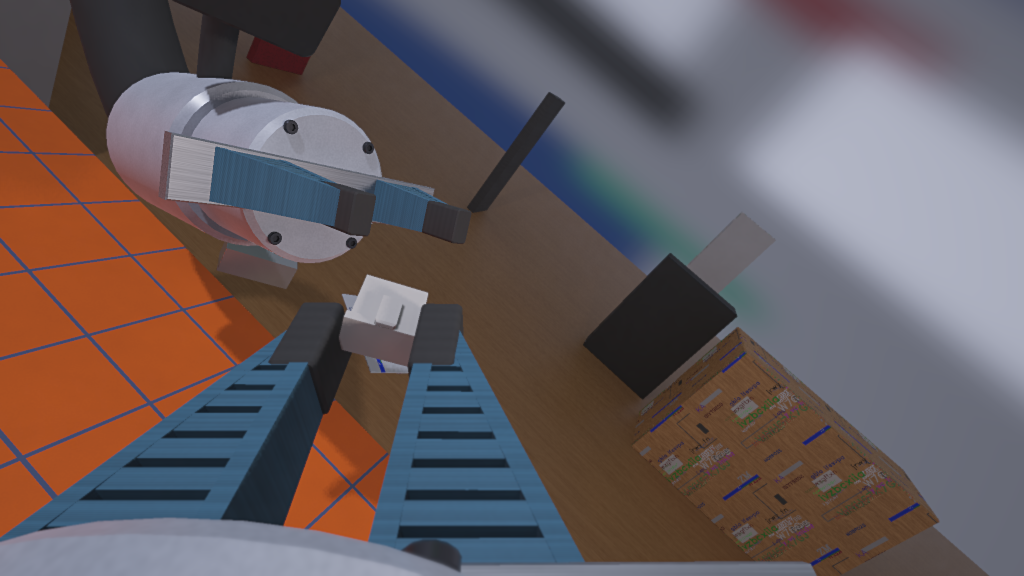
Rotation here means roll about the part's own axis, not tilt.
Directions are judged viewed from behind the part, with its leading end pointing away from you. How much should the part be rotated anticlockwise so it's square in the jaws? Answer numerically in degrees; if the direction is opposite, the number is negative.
20

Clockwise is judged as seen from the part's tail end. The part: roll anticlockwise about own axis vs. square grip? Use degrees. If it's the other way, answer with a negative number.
-20
